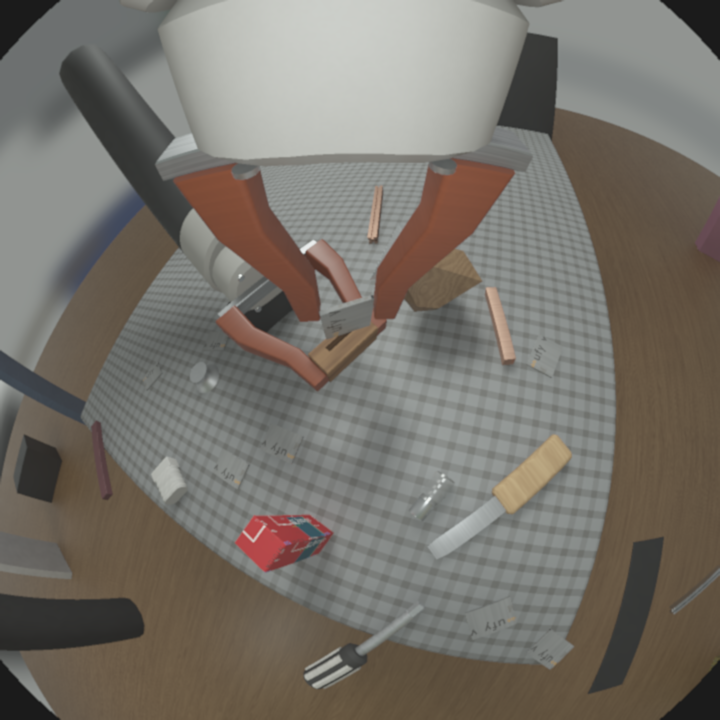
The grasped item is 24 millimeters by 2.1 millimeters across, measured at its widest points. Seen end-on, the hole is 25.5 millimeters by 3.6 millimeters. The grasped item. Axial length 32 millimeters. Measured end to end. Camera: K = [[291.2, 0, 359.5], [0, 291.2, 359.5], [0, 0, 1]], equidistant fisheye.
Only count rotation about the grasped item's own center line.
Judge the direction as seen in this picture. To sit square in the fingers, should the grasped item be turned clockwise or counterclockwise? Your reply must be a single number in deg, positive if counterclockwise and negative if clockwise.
-17

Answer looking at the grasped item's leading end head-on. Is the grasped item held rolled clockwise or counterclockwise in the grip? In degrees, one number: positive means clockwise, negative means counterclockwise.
+17
